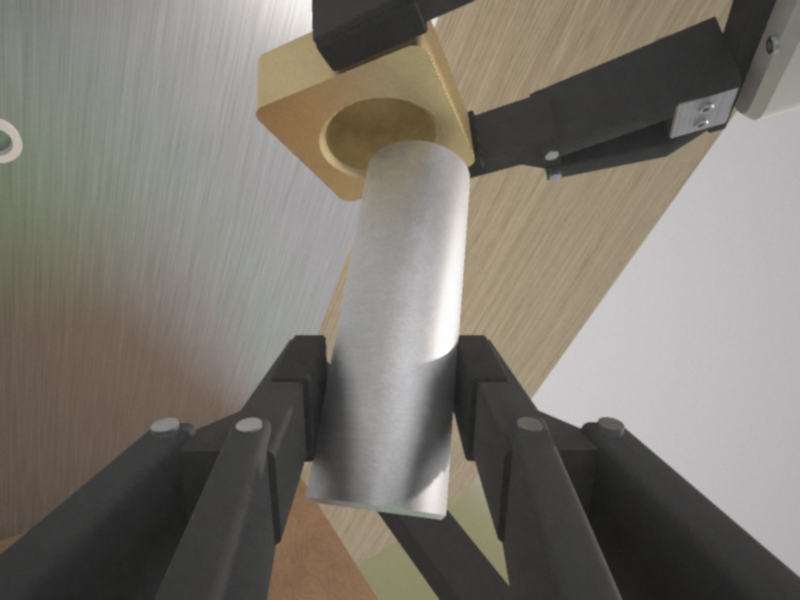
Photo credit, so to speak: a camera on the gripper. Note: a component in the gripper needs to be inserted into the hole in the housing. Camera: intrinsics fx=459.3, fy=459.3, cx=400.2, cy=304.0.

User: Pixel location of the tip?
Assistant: (418, 178)
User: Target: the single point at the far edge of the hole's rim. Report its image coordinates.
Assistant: (386, 176)
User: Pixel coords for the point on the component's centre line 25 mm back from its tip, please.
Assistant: (410, 239)
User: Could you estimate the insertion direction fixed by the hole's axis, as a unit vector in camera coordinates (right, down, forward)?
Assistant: [-0.07, -0.94, 0.32]
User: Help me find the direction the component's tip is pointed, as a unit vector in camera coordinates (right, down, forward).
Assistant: [0.12, -0.90, 0.41]
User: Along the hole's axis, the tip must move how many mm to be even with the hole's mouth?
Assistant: 7.5 mm
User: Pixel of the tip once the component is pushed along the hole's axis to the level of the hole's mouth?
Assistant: (416, 160)
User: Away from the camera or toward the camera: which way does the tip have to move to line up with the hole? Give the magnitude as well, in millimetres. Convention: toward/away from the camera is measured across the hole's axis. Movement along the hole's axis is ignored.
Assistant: 10.4 mm toward
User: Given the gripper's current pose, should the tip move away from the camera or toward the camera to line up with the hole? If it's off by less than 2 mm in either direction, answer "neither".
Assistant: toward
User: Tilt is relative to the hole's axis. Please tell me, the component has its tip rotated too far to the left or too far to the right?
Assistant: Too far to the right.
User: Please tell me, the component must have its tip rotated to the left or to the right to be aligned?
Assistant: To the left.
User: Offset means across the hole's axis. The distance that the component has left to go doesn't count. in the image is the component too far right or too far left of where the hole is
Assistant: too far right
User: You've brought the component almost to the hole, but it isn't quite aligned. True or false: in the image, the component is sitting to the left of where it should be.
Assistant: False
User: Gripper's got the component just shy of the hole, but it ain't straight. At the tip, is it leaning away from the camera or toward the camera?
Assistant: Away
